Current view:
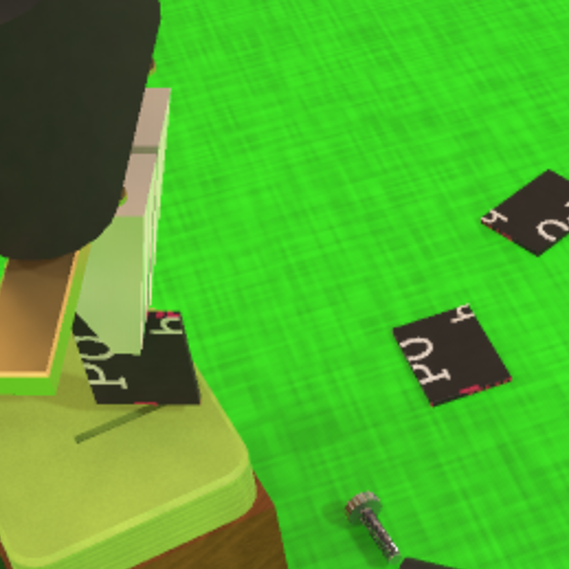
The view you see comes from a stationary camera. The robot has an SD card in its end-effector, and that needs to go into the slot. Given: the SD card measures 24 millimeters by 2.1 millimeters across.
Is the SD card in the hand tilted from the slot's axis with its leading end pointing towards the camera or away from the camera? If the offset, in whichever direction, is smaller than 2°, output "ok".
away

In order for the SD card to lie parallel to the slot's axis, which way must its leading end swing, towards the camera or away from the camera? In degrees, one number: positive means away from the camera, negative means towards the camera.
-6

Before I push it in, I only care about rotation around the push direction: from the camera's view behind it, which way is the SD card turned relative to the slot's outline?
Clockwise

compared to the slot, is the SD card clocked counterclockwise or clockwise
clockwise

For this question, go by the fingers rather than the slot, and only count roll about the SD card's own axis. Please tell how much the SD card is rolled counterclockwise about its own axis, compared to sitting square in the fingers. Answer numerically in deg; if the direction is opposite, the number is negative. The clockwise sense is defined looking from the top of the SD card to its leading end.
0

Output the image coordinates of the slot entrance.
[125, 419]

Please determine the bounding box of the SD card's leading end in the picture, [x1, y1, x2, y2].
[96, 396, 201, 406]

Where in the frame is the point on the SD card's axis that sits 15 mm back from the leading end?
[137, 361]

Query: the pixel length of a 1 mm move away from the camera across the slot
3.2

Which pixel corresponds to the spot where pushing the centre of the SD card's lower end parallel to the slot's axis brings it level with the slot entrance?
[152, 414]

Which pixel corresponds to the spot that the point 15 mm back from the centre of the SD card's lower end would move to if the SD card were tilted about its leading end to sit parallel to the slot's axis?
[136, 356]
